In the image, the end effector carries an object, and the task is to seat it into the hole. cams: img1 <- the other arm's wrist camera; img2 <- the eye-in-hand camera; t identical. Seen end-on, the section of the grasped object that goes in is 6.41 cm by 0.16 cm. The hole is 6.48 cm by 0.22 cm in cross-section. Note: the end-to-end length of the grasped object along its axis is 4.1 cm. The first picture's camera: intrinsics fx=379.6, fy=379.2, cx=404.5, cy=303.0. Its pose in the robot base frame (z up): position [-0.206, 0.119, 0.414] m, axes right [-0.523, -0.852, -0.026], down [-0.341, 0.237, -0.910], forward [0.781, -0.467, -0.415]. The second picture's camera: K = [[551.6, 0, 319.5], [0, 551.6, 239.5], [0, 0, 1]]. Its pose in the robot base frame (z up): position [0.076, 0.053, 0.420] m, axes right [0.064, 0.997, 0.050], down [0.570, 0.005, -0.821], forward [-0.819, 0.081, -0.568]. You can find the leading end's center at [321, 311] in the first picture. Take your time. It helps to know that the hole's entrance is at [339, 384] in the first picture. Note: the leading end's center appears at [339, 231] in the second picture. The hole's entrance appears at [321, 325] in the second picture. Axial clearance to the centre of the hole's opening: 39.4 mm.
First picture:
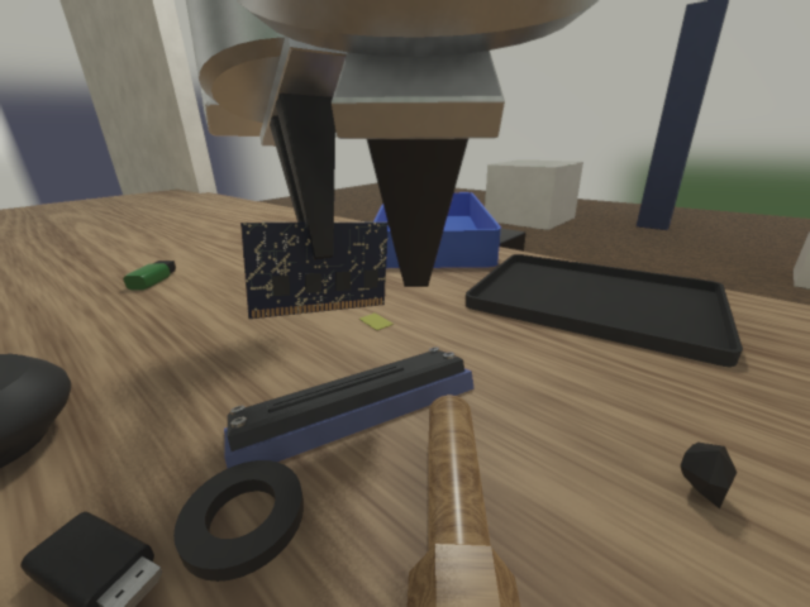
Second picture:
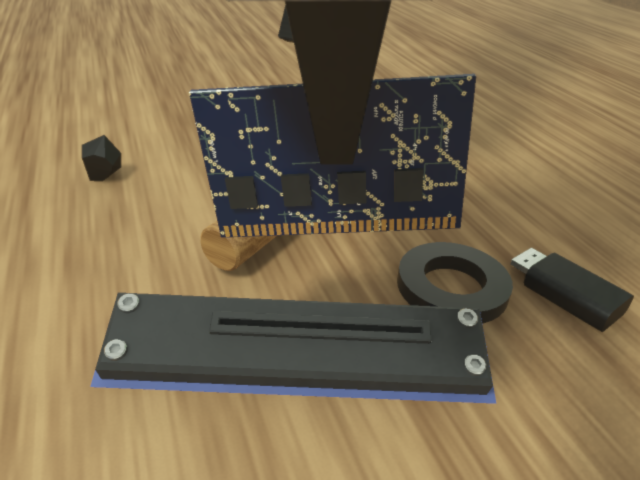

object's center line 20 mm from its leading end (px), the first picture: [320, 270]
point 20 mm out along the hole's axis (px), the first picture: [331, 346]
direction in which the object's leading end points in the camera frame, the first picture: [-0.06, 0.94, 0.33]
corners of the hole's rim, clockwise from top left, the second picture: [221, 317], [420, 326], [421, 332], [220, 324]
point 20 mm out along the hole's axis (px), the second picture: [324, 291]
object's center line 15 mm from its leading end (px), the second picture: [336, 184]
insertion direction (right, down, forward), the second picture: [-0.04, 0.61, 0.79]
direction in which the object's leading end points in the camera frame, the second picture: [0.07, 0.80, 0.60]
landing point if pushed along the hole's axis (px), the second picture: [330, 307]
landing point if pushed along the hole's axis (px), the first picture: [337, 389]
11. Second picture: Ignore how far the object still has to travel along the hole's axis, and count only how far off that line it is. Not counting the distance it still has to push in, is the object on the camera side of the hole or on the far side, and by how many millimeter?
On the far side, 6.9 mm.
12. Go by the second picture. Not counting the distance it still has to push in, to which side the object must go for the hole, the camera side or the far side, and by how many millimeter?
To the camera side, 6.9 mm.
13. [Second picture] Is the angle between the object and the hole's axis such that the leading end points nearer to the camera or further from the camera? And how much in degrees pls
nearer, 14°
